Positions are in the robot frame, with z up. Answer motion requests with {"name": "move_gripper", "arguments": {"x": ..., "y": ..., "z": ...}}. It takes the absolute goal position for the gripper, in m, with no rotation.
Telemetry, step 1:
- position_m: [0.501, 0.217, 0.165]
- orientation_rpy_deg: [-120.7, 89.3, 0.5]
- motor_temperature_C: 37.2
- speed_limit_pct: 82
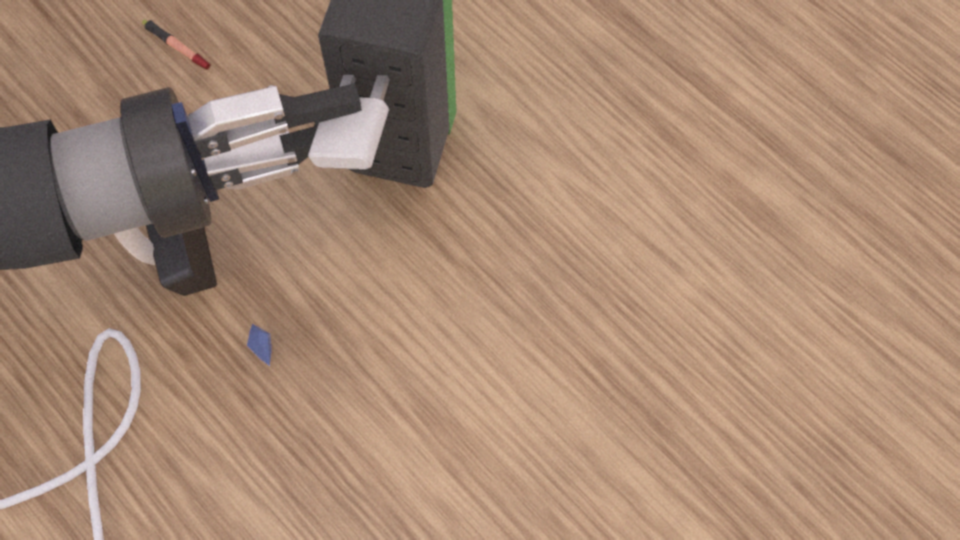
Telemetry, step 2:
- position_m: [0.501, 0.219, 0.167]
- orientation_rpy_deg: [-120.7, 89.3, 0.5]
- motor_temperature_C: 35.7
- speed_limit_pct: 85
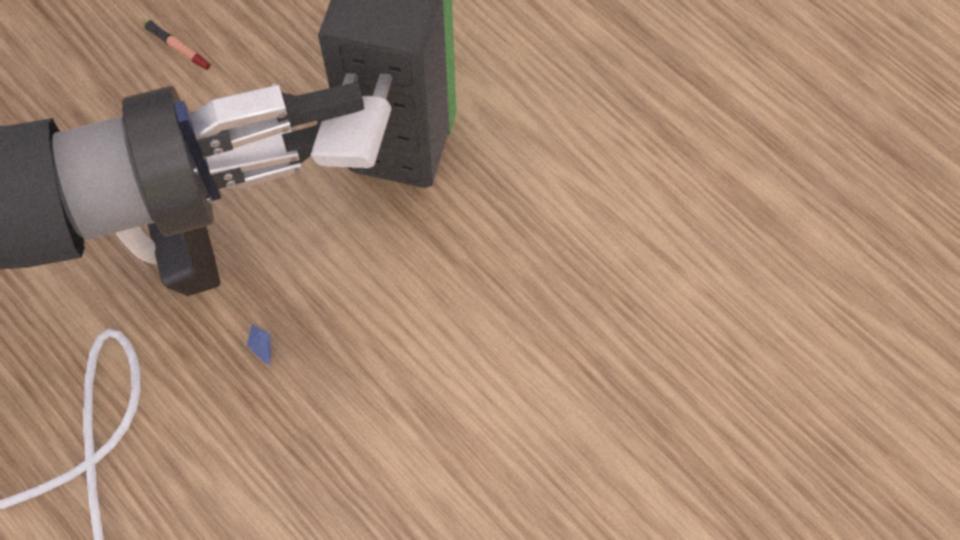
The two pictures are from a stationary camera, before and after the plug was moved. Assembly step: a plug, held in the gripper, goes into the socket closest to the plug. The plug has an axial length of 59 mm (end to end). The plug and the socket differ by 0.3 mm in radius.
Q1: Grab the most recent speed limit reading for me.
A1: 85%
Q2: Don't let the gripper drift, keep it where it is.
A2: {"name": "move_gripper", "arguments": {"x": 0.501, "y": 0.219, "z": 0.167}}
